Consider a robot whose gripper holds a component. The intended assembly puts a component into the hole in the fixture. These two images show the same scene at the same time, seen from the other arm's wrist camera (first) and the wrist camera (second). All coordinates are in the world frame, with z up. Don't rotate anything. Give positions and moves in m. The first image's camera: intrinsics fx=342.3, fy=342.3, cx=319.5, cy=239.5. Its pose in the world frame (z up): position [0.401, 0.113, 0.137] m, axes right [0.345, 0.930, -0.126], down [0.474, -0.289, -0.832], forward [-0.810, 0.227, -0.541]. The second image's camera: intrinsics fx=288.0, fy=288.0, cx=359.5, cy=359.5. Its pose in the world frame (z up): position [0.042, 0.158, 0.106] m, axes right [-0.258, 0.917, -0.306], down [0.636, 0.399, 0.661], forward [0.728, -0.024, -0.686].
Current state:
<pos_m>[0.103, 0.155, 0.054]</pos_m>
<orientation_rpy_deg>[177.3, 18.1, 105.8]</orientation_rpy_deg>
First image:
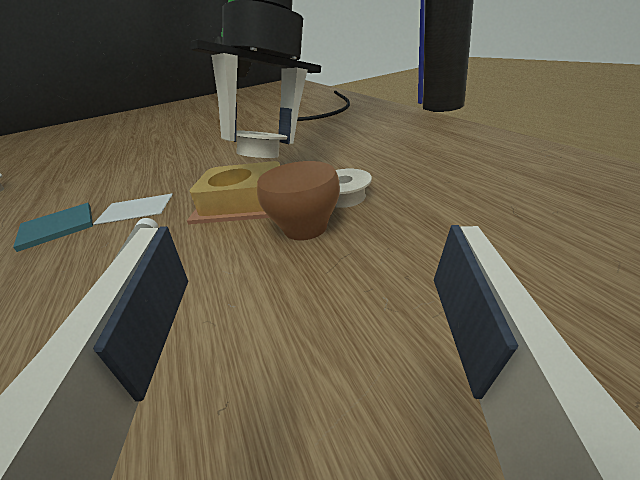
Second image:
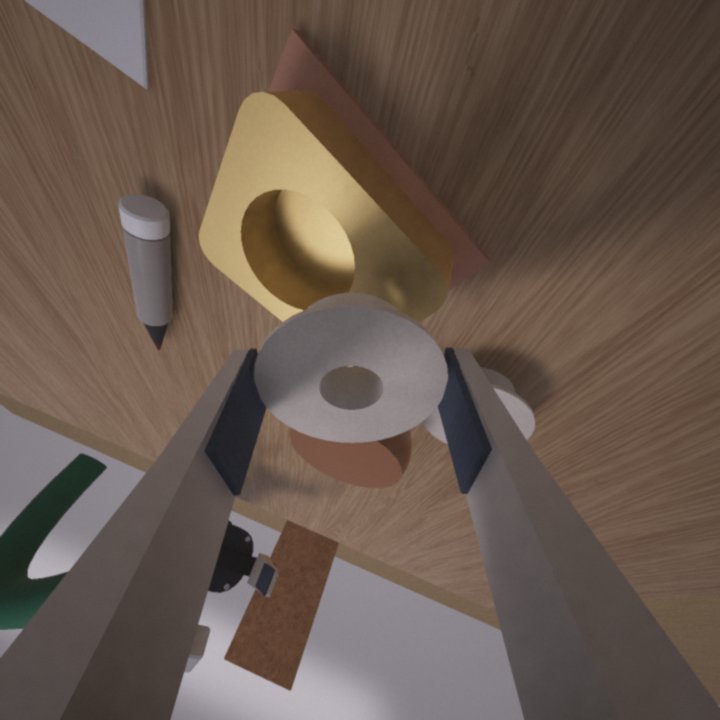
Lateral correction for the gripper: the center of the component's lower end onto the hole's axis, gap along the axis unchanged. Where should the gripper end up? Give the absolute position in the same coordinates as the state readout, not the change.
[0.093, 0.127, 0.054]
